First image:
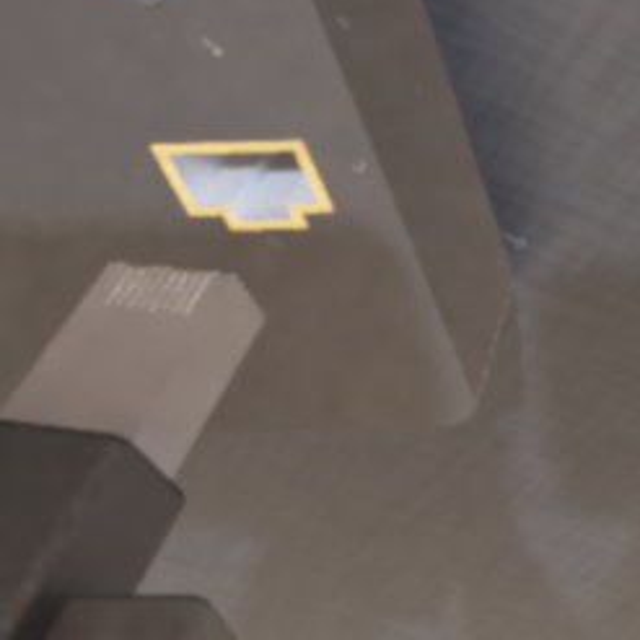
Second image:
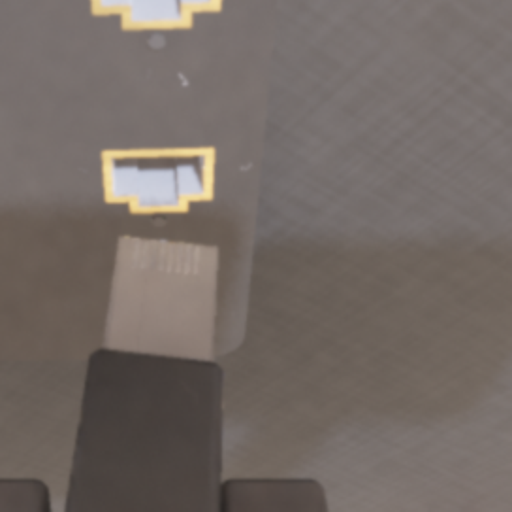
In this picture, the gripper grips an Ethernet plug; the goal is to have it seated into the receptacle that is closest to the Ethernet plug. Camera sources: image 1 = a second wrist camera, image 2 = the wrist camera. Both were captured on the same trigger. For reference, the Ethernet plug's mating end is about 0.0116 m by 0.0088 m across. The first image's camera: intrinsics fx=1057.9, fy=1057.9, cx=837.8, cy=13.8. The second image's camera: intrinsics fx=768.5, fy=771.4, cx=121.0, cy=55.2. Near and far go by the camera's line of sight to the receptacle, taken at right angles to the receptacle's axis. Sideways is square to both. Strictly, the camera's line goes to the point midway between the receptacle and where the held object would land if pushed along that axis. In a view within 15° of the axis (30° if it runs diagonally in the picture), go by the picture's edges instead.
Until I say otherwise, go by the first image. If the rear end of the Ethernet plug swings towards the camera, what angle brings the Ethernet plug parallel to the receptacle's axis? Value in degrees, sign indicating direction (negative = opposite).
10.0
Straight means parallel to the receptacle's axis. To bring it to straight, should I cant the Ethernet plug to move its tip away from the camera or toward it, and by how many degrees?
Tip away from the camera, 10.0°
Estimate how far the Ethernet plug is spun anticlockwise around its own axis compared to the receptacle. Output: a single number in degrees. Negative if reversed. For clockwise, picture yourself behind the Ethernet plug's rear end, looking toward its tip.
-2.1
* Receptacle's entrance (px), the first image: x=244, y=179
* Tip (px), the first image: x=190, y=288
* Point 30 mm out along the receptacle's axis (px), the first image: x=60, y=470
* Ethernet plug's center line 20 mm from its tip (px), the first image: x=37, y=523
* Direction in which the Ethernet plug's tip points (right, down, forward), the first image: [0.13, -0.68, 0.72]
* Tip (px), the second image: x=167, y=255
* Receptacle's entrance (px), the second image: x=158, y=175
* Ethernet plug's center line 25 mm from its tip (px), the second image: x=146, y=480
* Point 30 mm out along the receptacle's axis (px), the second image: x=169, y=388
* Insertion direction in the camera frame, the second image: [0.00, -0.59, 0.81]
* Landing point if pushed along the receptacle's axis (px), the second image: x=162, y=180
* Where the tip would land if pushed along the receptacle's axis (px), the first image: x=254, y=185
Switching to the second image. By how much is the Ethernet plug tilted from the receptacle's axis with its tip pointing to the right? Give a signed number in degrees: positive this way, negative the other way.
7.7
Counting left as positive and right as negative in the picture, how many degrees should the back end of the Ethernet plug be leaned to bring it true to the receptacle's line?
-7.7°
